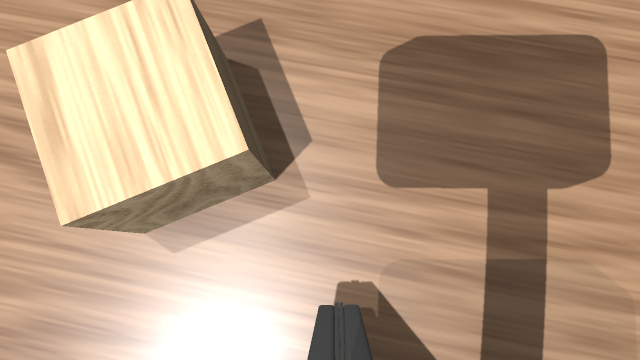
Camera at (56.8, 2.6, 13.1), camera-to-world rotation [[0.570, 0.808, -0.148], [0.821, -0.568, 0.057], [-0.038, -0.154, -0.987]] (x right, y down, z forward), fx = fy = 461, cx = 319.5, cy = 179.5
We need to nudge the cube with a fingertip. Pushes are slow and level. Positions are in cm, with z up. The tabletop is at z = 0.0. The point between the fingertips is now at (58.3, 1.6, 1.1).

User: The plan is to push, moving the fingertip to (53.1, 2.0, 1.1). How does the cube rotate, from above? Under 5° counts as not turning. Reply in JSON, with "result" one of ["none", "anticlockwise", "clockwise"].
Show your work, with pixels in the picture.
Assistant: The push goes from (339, 325) to (243, 151).
In the picture, it goes mostly up.
The center of mass is at (160, 125). Projected to the push's height, it's at (173, 134).
The push's line passes right of the center of mass.
Pushing up, right of the center of mass, turns it counterclockwise.
Answer: {"result": "anticlockwise"}

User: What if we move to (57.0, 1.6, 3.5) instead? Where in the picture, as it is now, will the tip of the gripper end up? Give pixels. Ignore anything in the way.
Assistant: (303, 289)
